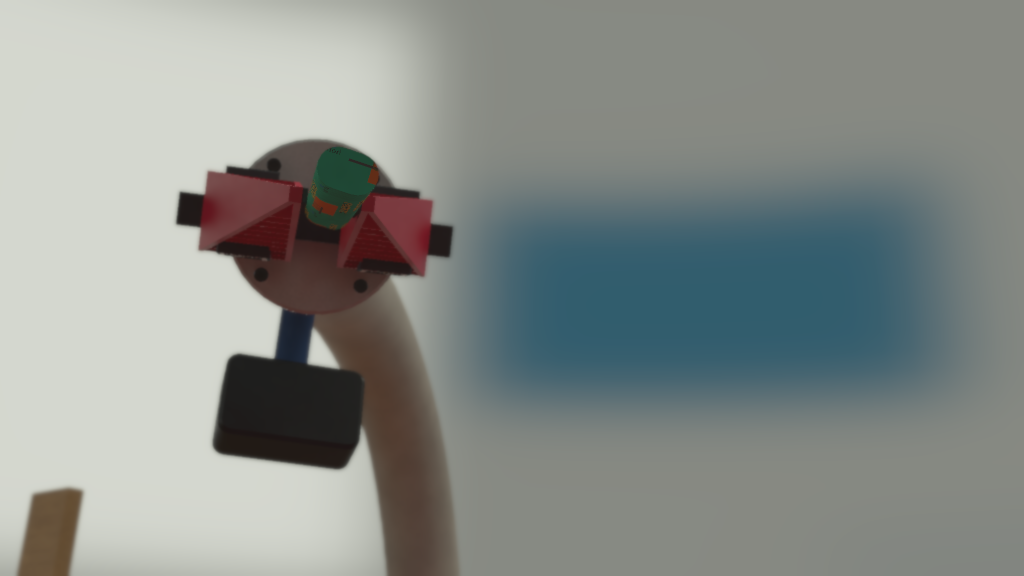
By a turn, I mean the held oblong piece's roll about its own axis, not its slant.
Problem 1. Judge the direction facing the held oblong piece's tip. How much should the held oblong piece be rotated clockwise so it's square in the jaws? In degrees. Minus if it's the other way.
-11
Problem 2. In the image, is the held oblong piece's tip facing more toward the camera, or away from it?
toward
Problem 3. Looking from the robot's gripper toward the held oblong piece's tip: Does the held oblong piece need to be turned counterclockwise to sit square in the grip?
no
